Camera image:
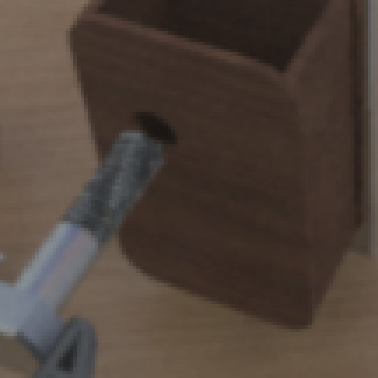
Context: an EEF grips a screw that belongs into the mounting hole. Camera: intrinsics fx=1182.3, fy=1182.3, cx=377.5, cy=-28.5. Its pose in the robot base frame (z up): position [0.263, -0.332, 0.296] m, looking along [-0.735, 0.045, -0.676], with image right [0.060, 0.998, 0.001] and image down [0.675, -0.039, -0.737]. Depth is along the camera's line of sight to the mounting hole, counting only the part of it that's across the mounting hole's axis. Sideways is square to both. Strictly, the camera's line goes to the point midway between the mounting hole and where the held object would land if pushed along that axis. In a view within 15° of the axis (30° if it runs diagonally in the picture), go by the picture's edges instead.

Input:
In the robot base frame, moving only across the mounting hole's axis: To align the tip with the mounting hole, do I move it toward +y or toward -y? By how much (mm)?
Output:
0.0 mm

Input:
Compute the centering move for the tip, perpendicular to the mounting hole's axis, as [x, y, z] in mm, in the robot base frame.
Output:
[0.0, 0.0, 0.0]

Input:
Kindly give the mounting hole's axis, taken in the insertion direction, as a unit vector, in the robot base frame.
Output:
[-0.90, 0.43, 0.00]

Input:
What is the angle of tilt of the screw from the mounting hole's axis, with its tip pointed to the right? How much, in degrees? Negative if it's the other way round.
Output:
0

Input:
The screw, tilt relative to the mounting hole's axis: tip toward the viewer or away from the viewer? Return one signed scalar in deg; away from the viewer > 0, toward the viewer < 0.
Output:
0

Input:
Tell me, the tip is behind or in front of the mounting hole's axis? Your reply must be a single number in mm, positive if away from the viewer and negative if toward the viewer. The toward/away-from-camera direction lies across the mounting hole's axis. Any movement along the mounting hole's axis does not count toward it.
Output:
0.0

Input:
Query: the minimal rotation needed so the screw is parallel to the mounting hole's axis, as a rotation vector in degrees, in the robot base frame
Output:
[0, 0, 0]

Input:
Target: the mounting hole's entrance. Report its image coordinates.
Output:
(154, 131)

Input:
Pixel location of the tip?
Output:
(142, 147)

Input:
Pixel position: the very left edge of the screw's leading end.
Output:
(122, 134)

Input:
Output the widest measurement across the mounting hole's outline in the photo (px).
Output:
54 px

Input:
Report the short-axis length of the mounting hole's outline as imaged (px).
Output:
28 px

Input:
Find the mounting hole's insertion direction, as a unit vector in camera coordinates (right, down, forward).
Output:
[0.37, -0.63, 0.68]

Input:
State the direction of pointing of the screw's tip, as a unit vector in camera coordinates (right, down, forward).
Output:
[0.37, -0.63, 0.69]

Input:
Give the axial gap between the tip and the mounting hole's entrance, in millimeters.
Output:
5.4 mm

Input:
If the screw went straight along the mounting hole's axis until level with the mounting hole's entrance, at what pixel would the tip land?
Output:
(154, 131)
